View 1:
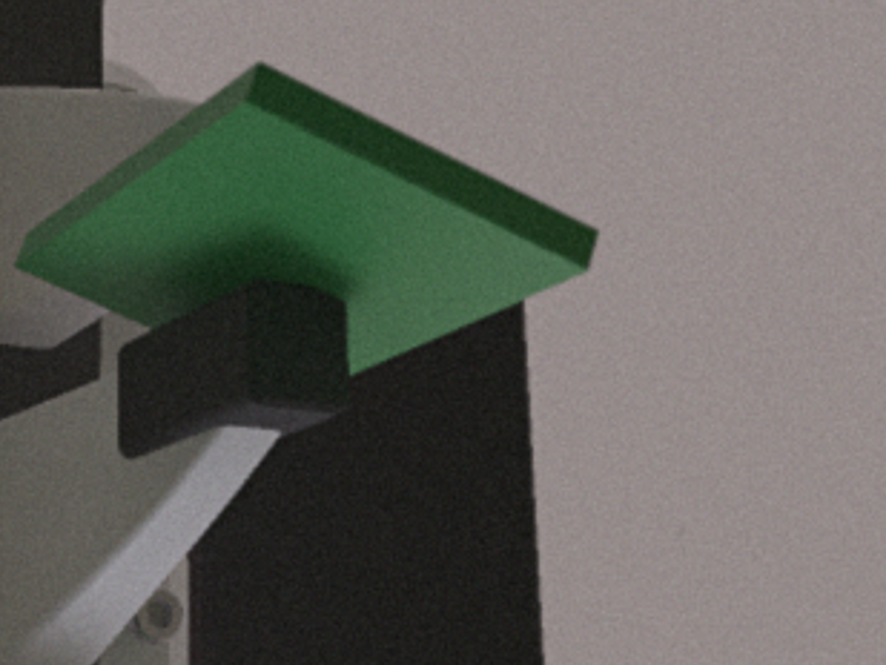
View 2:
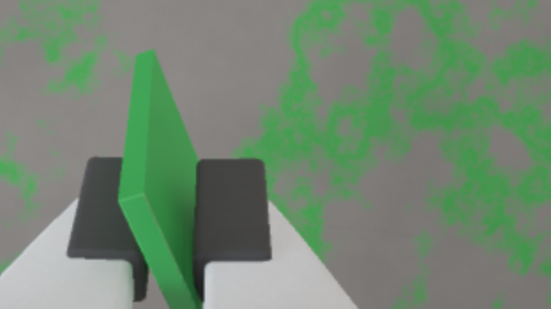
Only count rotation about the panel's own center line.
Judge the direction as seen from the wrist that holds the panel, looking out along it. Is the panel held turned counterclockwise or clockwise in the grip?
counterclockwise

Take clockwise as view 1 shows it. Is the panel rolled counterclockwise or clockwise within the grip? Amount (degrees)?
19° clockwise

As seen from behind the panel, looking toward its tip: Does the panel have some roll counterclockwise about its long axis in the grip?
yes
